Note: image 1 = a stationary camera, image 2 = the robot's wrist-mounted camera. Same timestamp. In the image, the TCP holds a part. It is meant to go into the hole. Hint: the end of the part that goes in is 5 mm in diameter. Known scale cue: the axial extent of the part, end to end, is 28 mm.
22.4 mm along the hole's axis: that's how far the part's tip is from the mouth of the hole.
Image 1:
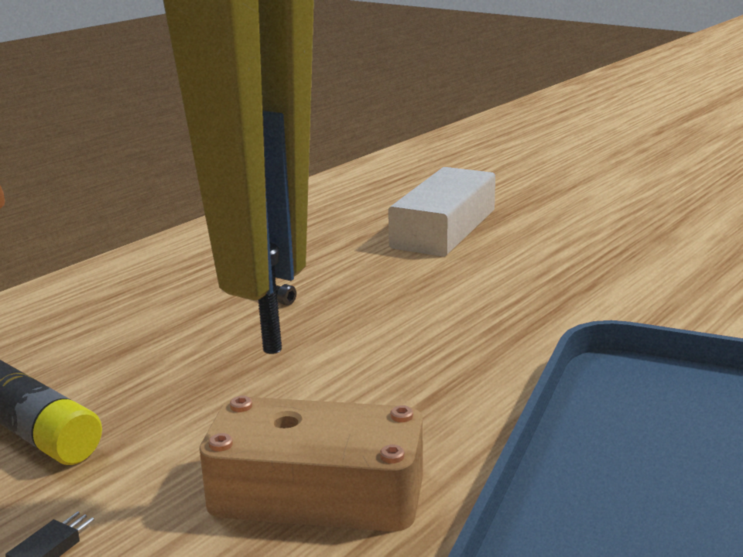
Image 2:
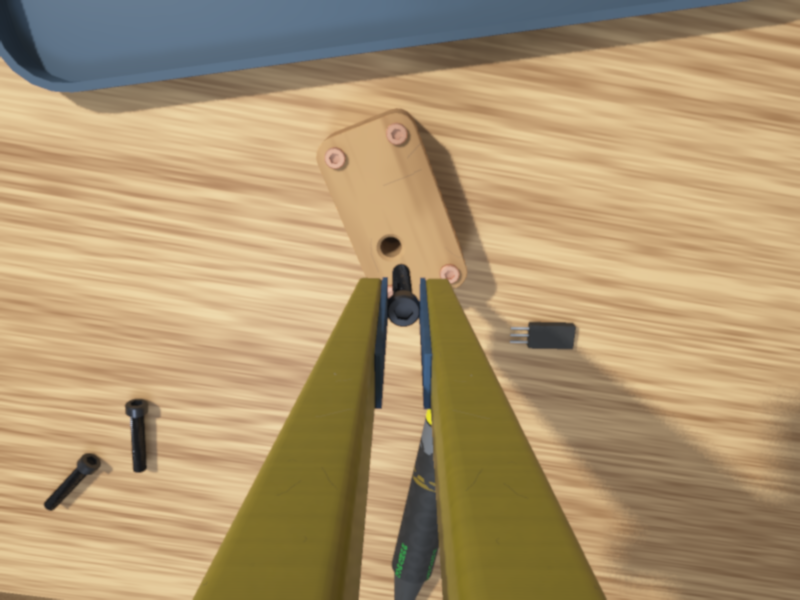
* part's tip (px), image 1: (272, 349)
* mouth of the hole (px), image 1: (285, 419)
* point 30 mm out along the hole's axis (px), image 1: (278, 317)
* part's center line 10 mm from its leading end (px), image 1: (269, 314)
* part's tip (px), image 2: (401, 272)
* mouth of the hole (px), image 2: (390, 247)
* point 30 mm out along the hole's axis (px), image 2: (388, 280)
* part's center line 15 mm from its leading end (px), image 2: (402, 291)
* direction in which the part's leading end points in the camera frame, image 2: [-0.02, -0.36, 0.93]
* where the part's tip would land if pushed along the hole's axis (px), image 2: (401, 248)
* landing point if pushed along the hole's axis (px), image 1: (278, 425)

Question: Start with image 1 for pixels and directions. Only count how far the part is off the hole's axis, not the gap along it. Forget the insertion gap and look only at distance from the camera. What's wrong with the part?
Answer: Too close to the camera.

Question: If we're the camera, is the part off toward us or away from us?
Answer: toward us

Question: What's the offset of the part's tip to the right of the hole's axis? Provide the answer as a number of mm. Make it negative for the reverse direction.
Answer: -2

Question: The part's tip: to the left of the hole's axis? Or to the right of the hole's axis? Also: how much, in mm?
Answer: 2 mm left

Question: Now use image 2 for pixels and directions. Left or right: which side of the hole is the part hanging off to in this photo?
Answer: right

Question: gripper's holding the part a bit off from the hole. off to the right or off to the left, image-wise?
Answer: to the right
